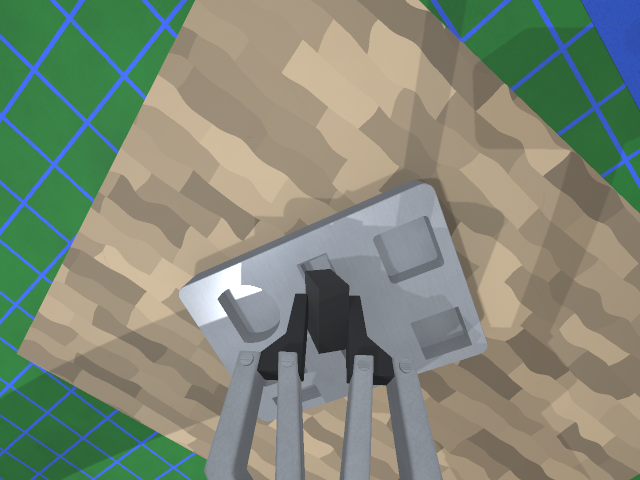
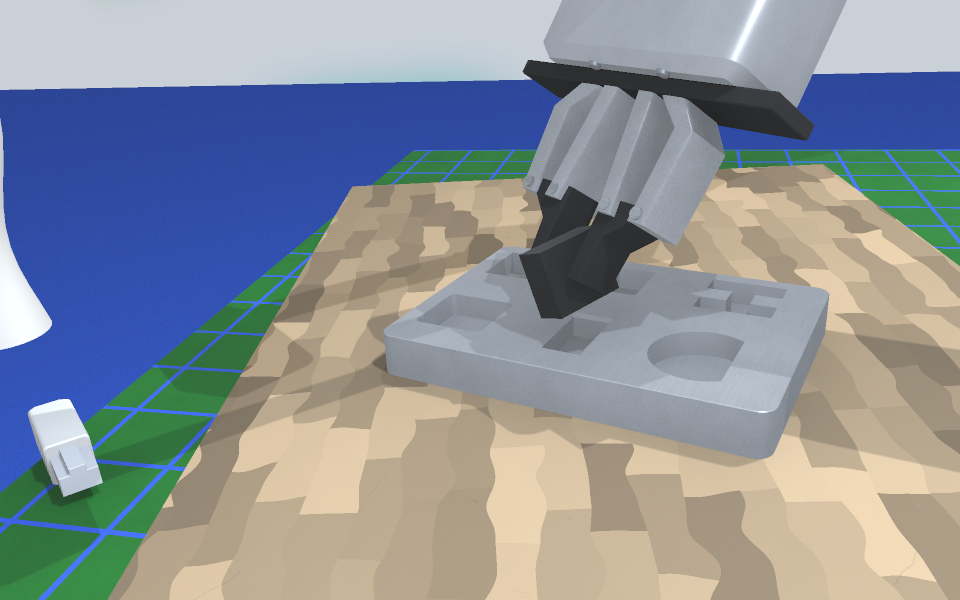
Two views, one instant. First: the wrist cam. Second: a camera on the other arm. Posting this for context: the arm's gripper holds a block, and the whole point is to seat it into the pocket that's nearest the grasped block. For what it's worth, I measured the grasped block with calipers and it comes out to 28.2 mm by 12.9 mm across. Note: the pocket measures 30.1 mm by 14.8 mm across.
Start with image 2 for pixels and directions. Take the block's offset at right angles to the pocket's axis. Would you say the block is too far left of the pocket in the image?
No

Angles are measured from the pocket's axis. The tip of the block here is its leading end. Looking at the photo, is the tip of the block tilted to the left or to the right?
To the right.

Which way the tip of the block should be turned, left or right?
It should be turned to the left.

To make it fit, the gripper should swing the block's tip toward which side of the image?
Left

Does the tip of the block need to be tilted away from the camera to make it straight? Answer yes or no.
yes

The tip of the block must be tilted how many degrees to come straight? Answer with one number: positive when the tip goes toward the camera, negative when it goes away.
-9.2°

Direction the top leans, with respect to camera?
Away from the camera.

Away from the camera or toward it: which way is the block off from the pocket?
toward

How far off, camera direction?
1.7 mm too close to the camera.
